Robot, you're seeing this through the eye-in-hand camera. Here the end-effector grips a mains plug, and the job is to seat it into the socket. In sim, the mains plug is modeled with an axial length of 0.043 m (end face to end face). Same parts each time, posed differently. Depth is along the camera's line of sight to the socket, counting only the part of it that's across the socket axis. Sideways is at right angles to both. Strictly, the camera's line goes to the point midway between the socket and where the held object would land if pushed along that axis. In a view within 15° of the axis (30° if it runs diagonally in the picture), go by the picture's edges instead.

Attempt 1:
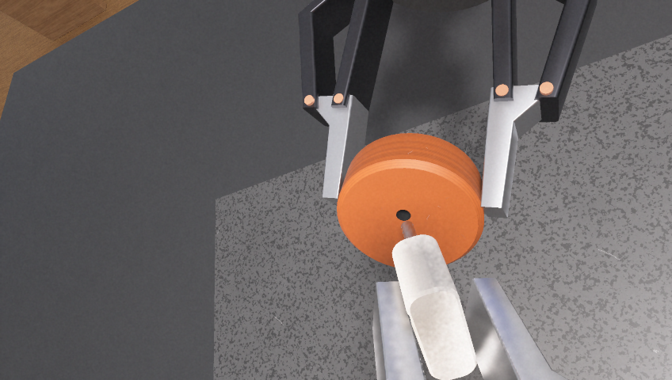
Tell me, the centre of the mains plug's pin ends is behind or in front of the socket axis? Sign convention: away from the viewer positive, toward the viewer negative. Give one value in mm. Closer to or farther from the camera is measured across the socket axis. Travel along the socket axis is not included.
-5.6
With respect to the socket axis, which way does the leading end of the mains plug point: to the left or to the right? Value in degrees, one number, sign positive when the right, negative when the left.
-16
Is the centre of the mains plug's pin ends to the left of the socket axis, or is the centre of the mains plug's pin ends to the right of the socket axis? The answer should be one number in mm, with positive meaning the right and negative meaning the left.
1.6
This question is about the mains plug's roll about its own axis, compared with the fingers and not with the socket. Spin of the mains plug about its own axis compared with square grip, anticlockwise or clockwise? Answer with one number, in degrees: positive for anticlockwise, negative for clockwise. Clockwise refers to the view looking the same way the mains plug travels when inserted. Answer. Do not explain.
19
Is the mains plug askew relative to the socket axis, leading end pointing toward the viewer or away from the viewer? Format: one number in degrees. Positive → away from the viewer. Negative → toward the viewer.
7

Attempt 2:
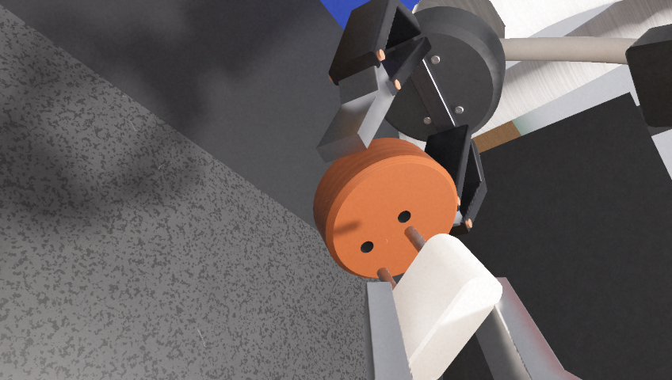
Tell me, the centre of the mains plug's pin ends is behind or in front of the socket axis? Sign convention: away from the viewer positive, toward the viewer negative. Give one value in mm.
-2.0
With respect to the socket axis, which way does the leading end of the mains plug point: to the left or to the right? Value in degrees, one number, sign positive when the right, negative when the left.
1
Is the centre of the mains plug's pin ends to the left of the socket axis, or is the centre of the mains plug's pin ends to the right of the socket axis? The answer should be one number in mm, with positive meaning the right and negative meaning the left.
-1.4
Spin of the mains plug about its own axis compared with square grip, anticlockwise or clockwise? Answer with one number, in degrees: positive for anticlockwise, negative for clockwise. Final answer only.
-31
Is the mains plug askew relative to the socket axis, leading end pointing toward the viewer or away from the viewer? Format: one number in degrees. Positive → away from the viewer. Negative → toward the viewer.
3

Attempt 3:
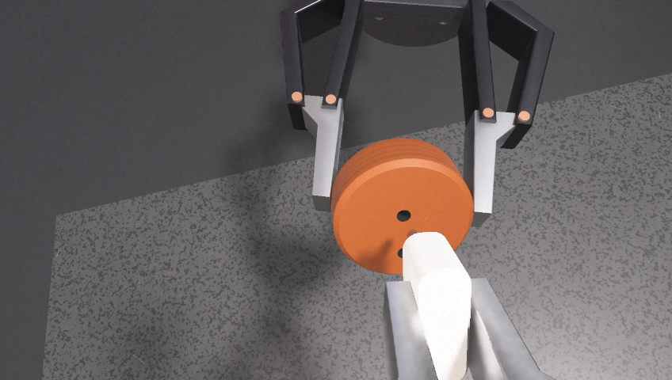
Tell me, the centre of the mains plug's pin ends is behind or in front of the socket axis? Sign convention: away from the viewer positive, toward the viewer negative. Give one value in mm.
-2.3
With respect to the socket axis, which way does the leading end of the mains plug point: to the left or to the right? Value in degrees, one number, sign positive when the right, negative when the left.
-3
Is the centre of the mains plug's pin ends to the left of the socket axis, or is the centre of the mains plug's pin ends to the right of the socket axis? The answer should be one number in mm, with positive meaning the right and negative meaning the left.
0.7
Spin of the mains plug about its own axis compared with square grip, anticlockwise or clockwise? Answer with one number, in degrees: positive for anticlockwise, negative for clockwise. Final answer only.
4
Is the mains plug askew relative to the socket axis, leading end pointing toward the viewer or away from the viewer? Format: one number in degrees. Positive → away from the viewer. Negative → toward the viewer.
11

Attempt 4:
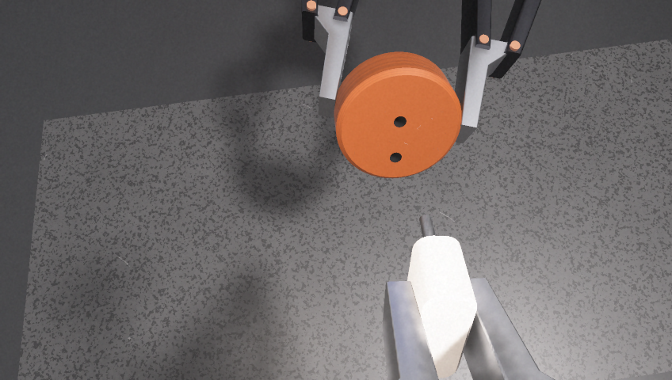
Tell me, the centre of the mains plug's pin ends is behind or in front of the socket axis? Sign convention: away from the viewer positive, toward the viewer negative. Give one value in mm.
5.1
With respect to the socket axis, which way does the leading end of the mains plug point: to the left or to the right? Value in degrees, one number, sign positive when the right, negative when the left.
4
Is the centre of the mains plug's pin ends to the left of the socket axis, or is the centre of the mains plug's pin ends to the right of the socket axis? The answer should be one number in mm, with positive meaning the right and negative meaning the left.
-2.3
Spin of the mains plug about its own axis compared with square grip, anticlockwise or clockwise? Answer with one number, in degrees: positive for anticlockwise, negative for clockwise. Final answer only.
0

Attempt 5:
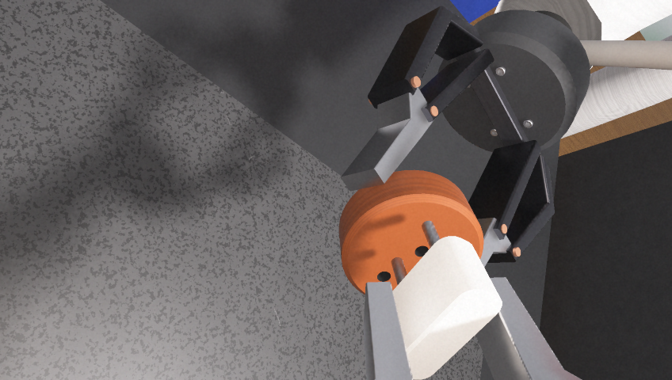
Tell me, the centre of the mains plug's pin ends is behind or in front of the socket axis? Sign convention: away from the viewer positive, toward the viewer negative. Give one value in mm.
-16.1
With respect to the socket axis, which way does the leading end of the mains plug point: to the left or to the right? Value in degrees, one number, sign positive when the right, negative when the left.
-2
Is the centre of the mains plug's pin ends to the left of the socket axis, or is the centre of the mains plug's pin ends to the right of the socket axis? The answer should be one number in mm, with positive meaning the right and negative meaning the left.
5.5
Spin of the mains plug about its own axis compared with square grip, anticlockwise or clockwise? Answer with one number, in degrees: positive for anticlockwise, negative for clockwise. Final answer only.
-31
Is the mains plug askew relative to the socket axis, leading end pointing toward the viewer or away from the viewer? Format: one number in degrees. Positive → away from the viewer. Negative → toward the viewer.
-2

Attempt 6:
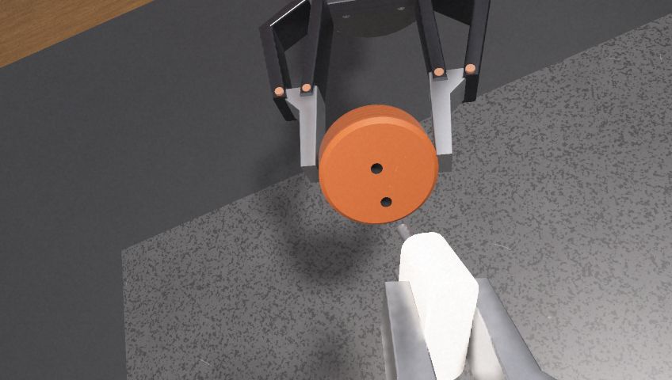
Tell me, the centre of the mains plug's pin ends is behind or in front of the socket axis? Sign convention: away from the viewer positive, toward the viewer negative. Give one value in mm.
-2.3
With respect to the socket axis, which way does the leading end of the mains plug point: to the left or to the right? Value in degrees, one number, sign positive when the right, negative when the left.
-9
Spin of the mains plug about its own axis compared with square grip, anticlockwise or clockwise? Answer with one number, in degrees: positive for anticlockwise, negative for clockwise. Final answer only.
0

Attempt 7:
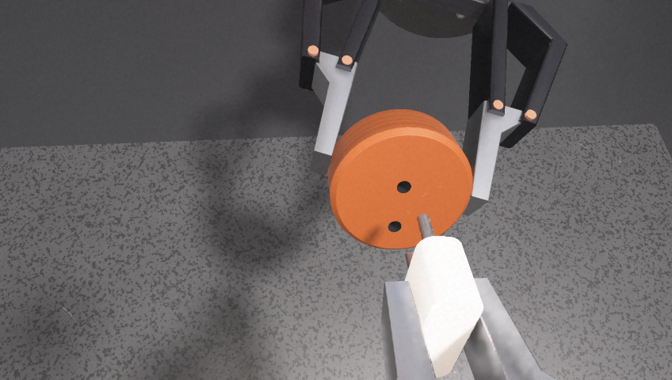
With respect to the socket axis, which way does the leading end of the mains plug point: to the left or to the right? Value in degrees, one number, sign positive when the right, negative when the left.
4
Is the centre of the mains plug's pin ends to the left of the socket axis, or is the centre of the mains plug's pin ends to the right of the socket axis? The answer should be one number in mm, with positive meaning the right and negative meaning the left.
2.7
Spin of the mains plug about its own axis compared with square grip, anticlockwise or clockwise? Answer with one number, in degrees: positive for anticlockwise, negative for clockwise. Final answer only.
-6
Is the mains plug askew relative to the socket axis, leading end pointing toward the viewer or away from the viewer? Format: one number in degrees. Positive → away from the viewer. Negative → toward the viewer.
-7

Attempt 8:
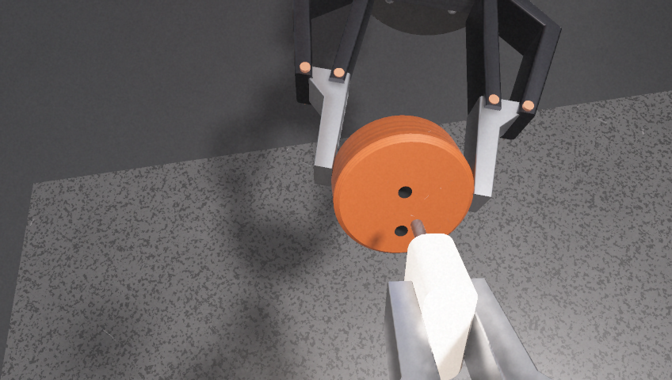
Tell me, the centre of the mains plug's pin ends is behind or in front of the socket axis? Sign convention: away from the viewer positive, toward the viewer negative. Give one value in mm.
0.0
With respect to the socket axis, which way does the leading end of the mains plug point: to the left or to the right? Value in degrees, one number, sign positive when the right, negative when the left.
0
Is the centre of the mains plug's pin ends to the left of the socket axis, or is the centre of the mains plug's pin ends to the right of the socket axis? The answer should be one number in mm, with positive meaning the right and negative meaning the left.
0.0
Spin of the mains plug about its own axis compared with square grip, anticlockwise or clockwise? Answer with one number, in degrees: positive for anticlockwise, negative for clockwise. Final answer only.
0
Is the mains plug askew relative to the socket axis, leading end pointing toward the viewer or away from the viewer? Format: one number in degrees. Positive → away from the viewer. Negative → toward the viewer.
0
